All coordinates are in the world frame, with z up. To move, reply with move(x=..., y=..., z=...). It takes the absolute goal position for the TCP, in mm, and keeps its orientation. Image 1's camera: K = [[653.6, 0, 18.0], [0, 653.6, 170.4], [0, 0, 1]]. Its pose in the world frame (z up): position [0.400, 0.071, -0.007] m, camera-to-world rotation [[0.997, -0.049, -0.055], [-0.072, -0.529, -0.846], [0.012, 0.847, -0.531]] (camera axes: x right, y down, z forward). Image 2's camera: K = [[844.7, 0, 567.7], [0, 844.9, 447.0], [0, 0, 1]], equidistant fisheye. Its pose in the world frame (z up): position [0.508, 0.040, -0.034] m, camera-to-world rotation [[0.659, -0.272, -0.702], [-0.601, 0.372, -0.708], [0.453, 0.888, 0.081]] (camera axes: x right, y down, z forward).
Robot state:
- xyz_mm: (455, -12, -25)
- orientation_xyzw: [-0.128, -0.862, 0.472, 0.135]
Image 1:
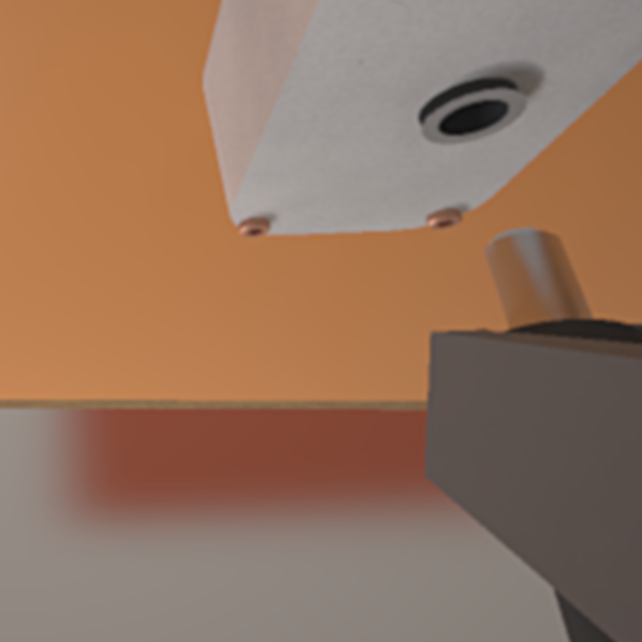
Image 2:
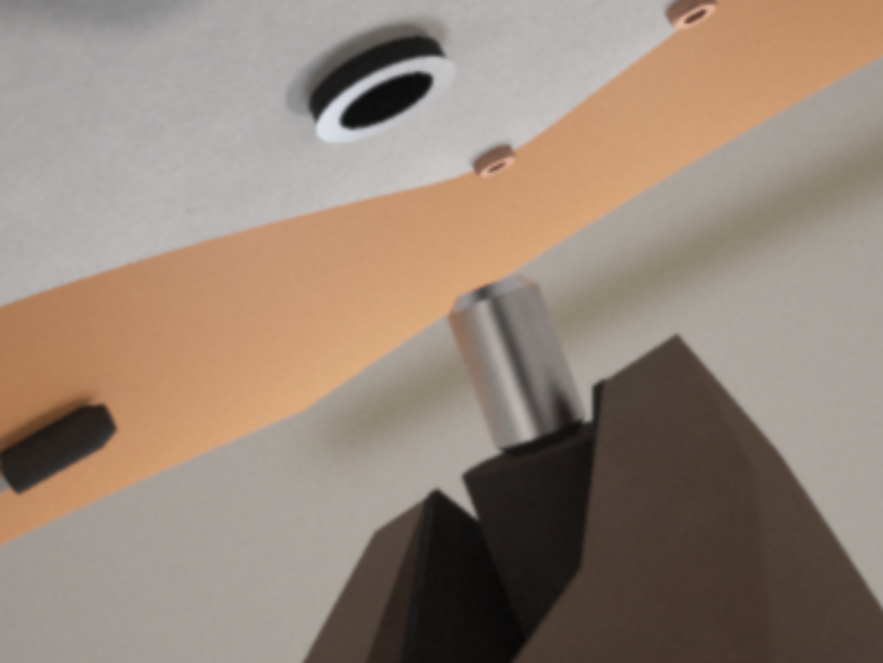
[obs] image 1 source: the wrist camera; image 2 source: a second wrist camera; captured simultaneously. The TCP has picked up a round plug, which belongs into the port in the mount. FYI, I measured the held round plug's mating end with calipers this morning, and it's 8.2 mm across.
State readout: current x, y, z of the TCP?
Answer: (455, -12, -25)
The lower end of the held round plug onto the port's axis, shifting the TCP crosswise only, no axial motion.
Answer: move(x=455, y=-11, z=-25)
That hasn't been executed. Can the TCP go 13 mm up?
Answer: move(x=455, y=-12, z=-12)
